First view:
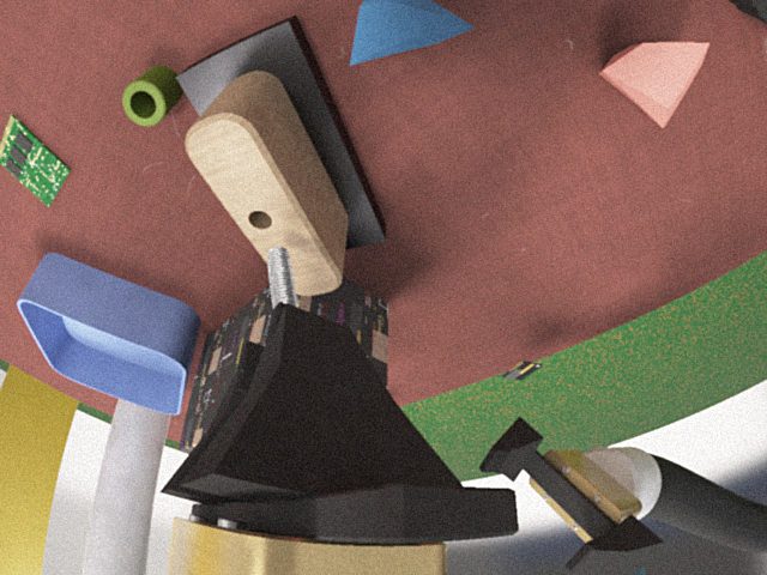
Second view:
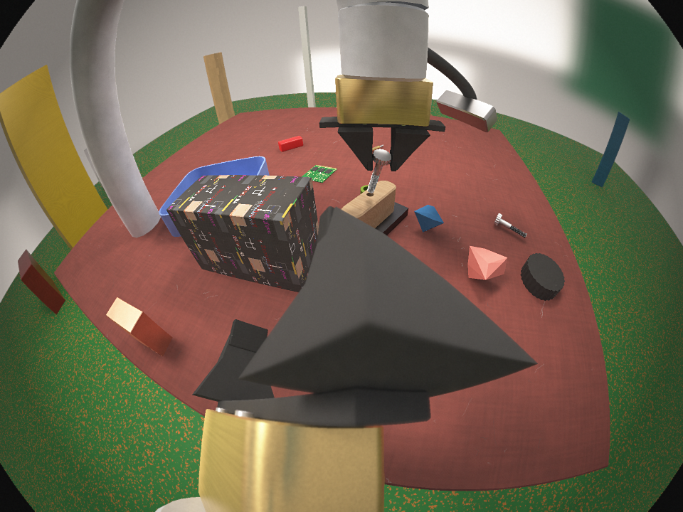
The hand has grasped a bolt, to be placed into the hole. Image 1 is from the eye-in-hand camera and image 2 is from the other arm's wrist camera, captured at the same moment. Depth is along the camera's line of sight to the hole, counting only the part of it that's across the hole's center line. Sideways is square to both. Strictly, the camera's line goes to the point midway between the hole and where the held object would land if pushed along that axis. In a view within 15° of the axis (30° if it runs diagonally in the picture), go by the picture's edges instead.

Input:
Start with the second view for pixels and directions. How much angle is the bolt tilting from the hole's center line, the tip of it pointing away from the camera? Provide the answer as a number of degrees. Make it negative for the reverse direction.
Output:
12.2
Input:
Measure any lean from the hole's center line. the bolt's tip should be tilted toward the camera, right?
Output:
yes
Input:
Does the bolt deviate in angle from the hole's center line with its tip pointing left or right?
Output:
Left
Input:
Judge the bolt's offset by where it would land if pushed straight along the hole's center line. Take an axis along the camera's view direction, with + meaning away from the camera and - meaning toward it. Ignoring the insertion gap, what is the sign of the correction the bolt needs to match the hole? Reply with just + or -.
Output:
+
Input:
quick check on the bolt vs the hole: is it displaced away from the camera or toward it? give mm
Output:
toward the camera, 10 mm
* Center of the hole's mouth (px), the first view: (260, 220)
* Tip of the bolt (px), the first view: (278, 254)
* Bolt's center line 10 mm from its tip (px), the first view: (280, 275)
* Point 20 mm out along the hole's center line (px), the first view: (246, 262)
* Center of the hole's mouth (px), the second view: (370, 194)
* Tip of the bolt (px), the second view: (370, 190)
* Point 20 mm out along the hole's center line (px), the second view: (370, 179)
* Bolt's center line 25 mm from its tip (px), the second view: (376, 174)
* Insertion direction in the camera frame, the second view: [0.05, 0.67, 0.74]
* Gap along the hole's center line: 1.1 cm
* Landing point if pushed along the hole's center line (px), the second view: (370, 199)
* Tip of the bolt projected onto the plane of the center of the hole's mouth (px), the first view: (284, 231)
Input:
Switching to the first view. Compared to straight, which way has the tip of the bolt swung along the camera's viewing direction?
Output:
Away from the camera
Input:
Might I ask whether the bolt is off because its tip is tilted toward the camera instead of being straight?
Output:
No
